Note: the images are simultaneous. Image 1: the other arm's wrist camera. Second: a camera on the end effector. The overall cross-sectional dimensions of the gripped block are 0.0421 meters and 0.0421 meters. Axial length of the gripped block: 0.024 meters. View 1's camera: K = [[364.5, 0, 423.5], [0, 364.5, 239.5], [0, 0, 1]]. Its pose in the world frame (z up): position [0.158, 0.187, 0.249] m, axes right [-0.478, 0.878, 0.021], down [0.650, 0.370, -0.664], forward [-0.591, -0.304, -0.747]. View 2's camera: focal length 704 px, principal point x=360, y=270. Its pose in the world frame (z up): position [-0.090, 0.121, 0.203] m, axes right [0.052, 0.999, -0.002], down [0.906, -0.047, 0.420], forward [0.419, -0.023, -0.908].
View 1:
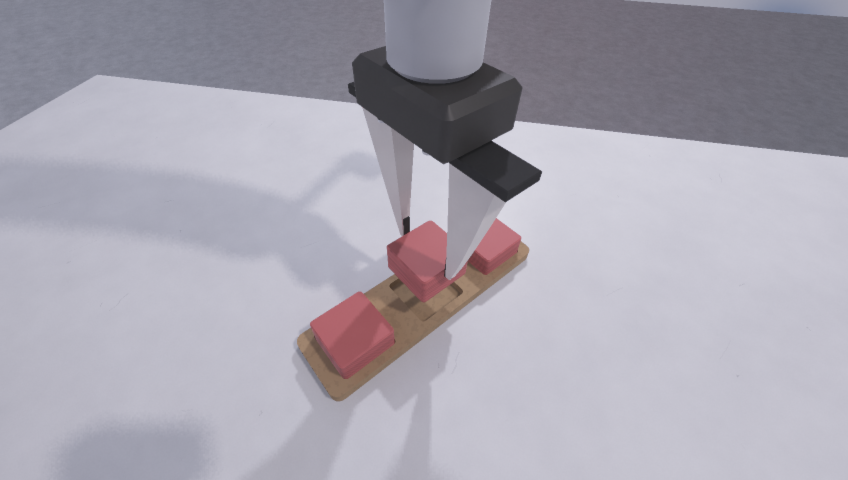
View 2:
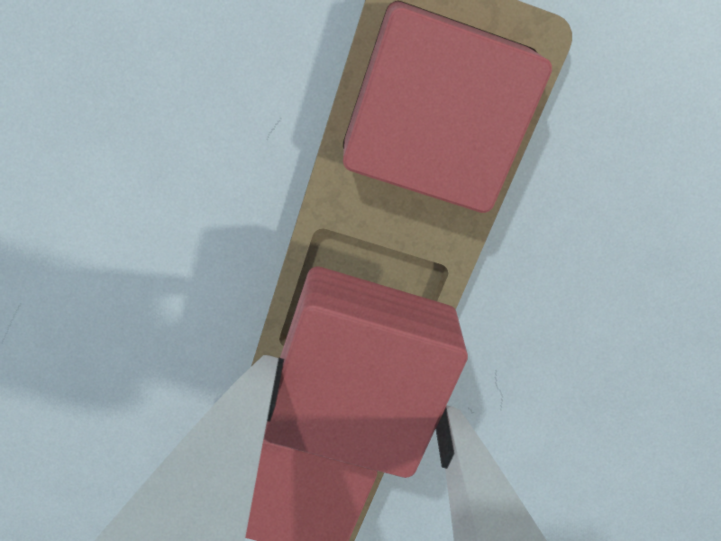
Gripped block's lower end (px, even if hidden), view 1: x=426, y=269
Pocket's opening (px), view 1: x=426, y=288
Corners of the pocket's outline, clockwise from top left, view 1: x=387, y=285, x=428, y=258, x=464, y=291, x=422, y=323
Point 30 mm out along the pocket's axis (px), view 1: x=427, y=265
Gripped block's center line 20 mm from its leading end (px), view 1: x=427, y=252
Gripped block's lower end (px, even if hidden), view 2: x=361, y=348
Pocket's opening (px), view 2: x=361, y=307
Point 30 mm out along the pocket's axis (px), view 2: x=361, y=358
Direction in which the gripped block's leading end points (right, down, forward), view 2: [0.00, -0.42, 0.91]
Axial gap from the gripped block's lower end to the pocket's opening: 24.6 mm
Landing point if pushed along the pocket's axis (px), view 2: x=361, y=307
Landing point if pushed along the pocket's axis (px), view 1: x=425, y=288

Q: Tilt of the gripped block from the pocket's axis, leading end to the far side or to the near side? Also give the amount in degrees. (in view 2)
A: 0 deg

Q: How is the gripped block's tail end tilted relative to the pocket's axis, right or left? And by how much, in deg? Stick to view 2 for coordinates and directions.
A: 0 deg

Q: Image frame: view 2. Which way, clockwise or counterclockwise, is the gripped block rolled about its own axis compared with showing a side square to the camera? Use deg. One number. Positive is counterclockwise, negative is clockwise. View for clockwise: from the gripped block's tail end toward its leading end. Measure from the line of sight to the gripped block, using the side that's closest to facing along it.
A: -18

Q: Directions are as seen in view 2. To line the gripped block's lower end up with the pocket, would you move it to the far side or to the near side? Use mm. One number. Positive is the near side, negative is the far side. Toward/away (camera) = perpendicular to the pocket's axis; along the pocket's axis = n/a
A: 0.2

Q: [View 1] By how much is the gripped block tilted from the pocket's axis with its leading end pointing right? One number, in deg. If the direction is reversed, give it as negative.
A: 0
